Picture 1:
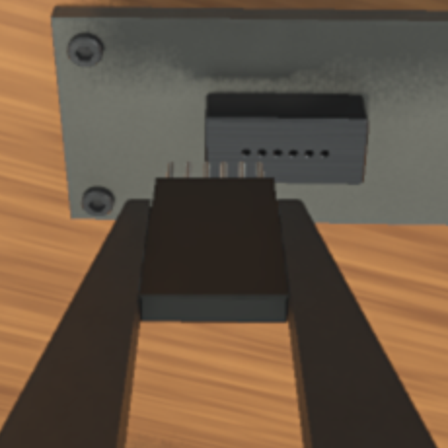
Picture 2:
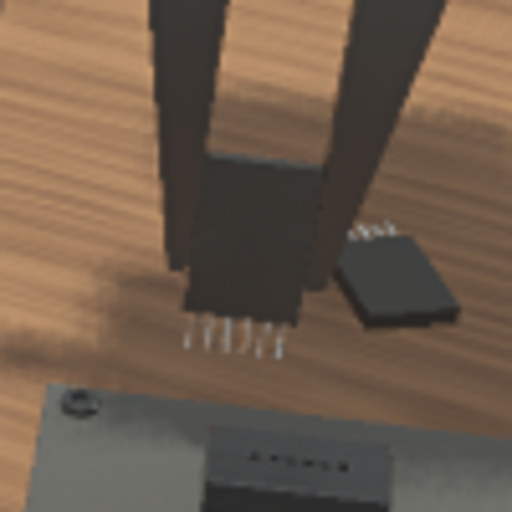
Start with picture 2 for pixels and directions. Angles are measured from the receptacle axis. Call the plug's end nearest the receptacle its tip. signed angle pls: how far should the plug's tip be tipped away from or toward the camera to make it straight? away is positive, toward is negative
+12°
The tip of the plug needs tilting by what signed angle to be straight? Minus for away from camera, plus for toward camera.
-12°
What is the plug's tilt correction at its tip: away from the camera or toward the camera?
The tip needs 12° away from the camera.
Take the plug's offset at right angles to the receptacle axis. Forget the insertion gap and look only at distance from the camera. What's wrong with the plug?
Too far from the camera.
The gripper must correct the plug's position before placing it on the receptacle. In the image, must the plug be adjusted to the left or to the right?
To the right
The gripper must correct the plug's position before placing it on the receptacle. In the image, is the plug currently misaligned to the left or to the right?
To the left
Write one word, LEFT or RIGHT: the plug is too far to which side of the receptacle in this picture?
LEFT
